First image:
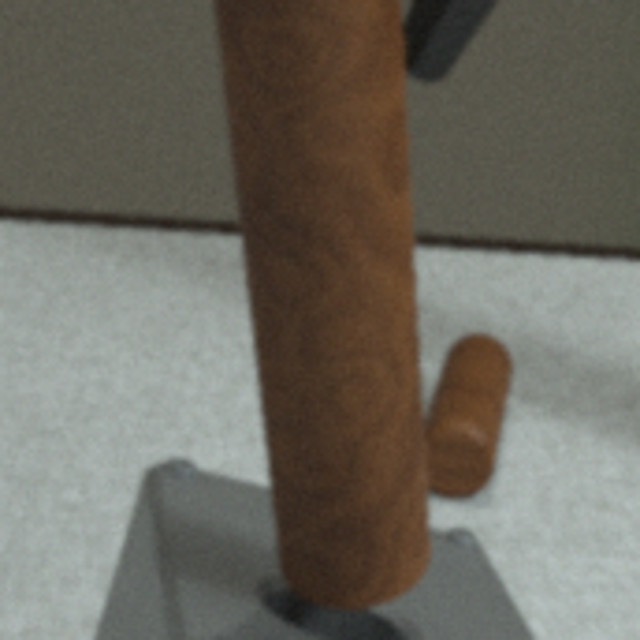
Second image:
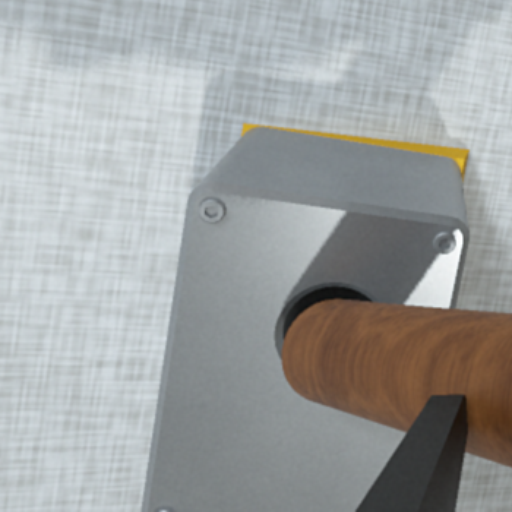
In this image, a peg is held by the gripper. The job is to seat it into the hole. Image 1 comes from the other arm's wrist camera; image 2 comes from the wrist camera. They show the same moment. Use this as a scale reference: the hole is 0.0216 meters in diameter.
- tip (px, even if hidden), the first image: x=355, y=564
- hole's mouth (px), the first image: x=339, y=613
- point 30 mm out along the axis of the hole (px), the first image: x=403, y=414
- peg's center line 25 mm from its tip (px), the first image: x=344, y=428
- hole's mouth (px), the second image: x=333, y=334
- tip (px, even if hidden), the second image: x=329, y=350
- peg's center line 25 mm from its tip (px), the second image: x=378, y=359
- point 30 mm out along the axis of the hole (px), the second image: x=316, y=404
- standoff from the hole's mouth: 7.5 mm
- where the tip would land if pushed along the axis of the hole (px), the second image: x=333, y=334
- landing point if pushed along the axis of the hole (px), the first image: x=339, y=613
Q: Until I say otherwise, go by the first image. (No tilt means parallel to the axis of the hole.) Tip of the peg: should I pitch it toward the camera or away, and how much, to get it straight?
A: Toward, 29°
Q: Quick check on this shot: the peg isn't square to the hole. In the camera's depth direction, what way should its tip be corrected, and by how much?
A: Toward the camera, 29°
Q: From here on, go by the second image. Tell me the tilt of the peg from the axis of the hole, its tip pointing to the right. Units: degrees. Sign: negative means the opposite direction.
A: -22
